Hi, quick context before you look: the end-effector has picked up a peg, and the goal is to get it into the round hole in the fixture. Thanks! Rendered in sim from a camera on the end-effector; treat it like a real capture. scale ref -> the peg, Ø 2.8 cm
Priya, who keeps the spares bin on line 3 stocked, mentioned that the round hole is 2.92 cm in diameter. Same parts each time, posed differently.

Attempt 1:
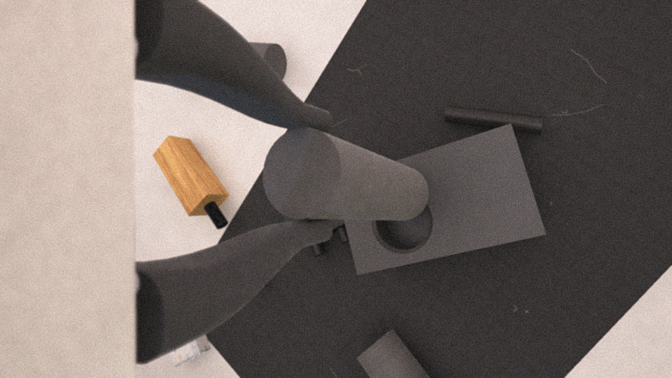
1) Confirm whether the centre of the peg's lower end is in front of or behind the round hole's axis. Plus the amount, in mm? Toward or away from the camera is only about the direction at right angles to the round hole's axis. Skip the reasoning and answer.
in front, 2 mm
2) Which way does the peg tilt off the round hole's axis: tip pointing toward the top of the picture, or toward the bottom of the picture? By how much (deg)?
down, 3 degrees
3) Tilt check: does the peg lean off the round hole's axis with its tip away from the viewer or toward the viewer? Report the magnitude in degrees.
toward, 1 degree
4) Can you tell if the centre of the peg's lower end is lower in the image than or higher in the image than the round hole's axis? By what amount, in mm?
higher, 15 mm
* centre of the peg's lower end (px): (402, 193)
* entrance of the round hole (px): (401, 222)
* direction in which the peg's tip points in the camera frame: [0.44, 0.08, 0.89]

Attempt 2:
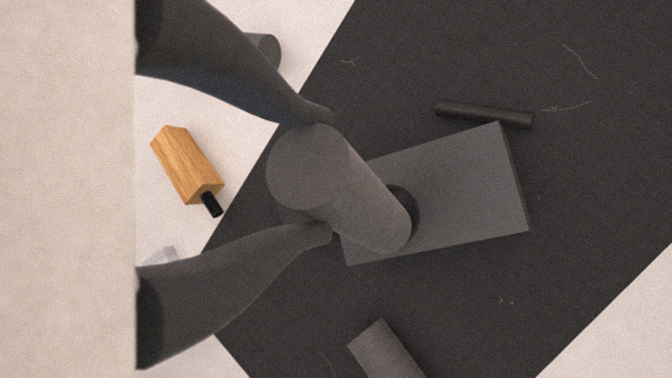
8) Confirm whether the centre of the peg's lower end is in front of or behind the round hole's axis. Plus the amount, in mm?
behind, 2 mm
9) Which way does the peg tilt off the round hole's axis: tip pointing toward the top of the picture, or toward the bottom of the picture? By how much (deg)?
down, 15 degrees
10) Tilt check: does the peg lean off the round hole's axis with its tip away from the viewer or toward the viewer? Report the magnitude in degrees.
away, 9 degrees
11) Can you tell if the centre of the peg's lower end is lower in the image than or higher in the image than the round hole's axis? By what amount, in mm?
lower, 5 mm
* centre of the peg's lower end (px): (384, 226)
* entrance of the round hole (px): (389, 215)
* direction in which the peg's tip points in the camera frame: [0.33, 0.28, 0.90]

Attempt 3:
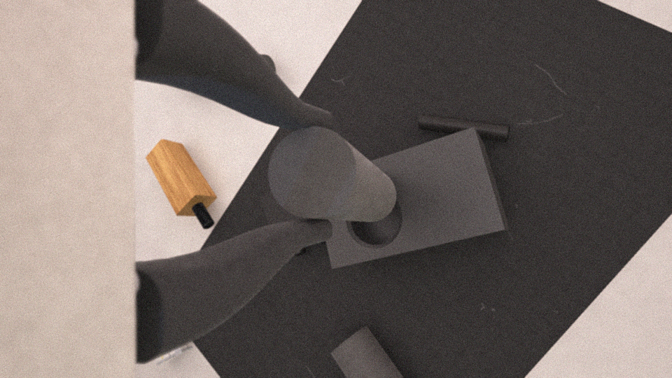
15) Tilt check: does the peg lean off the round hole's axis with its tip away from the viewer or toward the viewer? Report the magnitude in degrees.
away, 10 degrees
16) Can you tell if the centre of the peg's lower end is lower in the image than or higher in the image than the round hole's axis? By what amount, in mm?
higher, 12 mm
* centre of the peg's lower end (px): (370, 195)
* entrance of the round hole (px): (373, 218)
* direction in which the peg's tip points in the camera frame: [0.25, 0.09, 0.96]

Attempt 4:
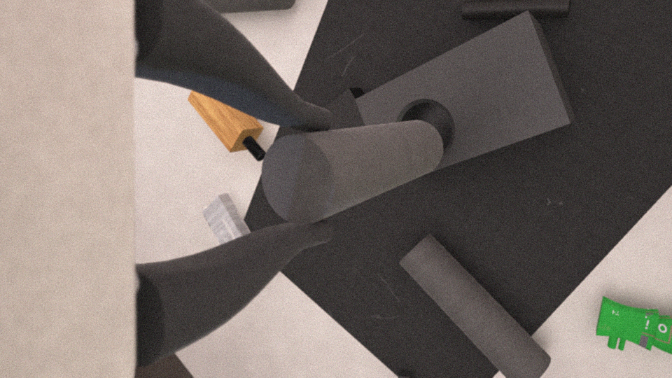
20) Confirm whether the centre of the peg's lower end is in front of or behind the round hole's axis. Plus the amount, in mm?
behind, 2 mm
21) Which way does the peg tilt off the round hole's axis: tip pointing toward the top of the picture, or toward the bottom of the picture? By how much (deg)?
down, 1 degree
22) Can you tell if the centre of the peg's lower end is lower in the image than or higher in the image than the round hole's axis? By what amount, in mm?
lower, 8 mm
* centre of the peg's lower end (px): (416, 148)
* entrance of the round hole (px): (423, 130)
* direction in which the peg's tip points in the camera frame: [0.52, -0.18, 0.83]

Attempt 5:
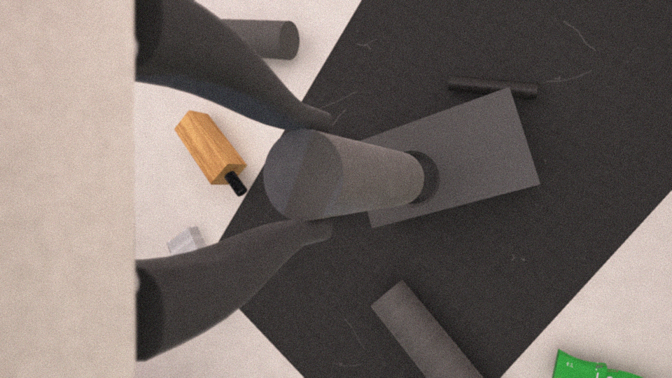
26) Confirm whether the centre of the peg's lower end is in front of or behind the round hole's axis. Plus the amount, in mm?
0 mm
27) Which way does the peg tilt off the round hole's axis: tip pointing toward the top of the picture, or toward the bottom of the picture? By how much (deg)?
0 degrees
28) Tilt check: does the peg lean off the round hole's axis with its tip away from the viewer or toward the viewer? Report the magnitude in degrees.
0 degrees
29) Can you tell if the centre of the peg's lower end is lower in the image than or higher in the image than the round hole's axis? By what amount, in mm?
0 mm
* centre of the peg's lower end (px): (397, 178)
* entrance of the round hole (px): (411, 179)
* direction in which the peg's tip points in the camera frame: [0.42, -0.01, 0.91]

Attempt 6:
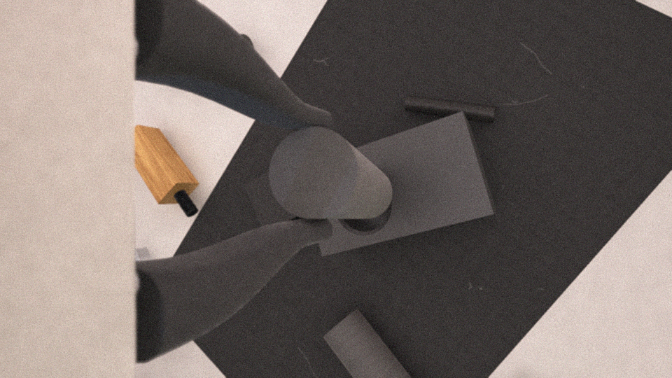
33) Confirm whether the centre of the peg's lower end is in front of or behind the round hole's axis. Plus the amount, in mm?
in front, 4 mm
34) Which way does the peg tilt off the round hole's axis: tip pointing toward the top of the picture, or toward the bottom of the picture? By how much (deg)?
down, 3 degrees
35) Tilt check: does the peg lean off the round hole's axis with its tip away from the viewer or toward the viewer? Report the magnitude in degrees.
away, 9 degrees
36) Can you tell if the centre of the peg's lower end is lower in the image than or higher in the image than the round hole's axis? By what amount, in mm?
higher, 7 mm
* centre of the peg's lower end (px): (366, 192)
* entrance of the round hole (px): (362, 205)
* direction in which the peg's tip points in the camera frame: [0.22, 0.08, 0.97]

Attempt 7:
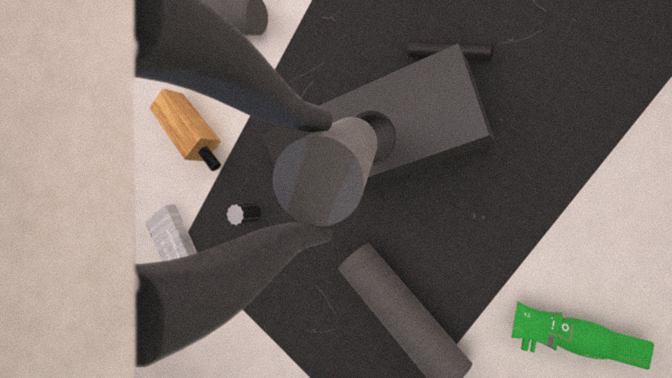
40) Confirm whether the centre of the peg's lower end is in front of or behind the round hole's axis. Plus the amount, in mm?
in front, 2 mm
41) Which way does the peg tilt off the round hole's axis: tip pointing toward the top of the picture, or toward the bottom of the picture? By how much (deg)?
up, 7 degrees
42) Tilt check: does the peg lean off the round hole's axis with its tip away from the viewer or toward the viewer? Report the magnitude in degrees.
away, 20 degrees
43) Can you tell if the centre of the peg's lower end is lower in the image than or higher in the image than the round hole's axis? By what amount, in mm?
lower, 5 mm
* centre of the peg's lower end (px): (351, 143)
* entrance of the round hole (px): (369, 138)
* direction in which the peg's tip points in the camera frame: [0.12, -0.22, 0.97]

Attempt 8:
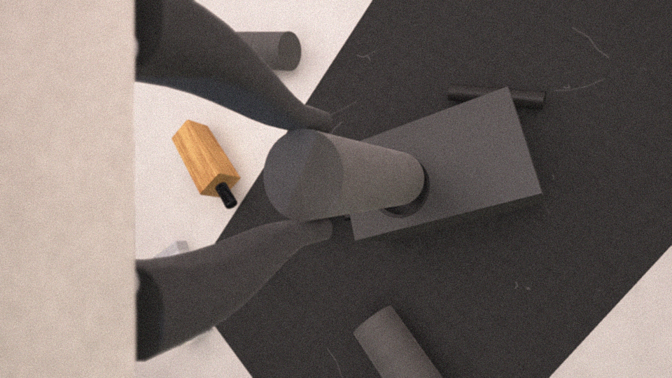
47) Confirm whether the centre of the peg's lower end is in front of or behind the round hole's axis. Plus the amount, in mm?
behind, 1 mm
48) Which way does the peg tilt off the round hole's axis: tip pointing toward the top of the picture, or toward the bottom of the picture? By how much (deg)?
up, 6 degrees
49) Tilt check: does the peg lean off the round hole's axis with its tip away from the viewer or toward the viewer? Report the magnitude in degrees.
away, 6 degrees
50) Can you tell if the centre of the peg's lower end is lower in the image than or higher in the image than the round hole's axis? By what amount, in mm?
higher, 4 mm
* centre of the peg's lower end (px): (397, 178)
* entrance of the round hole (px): (399, 186)
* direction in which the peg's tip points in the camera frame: [0.42, -0.01, 0.91]
